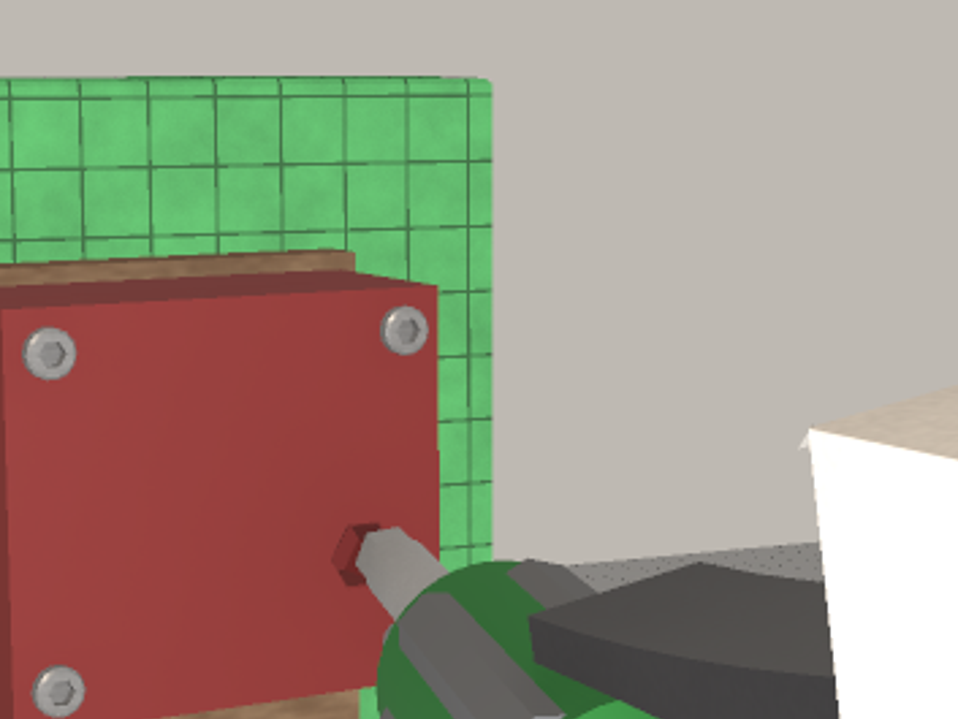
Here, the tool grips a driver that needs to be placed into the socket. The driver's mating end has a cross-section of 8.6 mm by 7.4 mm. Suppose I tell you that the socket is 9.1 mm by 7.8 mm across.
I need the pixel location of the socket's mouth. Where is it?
(364, 555)

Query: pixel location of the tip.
(387, 557)

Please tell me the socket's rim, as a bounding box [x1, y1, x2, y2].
[335, 524, 393, 586]

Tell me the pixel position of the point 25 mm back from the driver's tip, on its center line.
(417, 591)

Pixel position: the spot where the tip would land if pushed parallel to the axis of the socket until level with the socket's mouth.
(371, 551)

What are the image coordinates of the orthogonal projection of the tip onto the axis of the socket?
(379, 561)

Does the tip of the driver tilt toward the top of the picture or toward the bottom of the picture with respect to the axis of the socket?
up

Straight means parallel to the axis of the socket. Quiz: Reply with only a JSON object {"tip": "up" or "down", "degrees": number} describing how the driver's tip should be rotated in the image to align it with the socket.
{"tip": "down", "degrees": 6}

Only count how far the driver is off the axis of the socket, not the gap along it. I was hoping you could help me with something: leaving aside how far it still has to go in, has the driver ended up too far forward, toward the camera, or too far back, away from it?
back

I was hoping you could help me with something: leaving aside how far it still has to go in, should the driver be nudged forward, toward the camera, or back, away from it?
forward

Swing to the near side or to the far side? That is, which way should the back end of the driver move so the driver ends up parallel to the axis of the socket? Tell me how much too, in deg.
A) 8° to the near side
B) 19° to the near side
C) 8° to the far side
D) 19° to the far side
D

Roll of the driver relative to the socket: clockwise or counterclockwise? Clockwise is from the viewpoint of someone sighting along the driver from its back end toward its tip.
counterclockwise

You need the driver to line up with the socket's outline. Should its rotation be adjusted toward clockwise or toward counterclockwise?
It should be adjusted toward clockwise.
